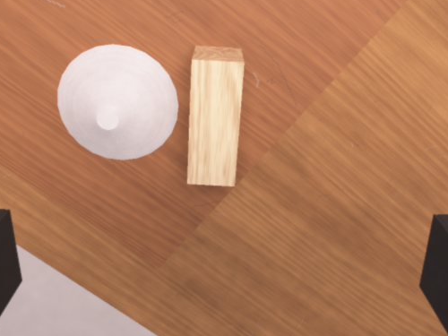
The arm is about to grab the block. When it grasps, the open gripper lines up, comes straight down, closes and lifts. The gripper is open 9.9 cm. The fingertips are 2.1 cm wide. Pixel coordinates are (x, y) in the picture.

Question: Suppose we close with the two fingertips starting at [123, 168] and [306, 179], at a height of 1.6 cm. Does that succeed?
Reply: Yes
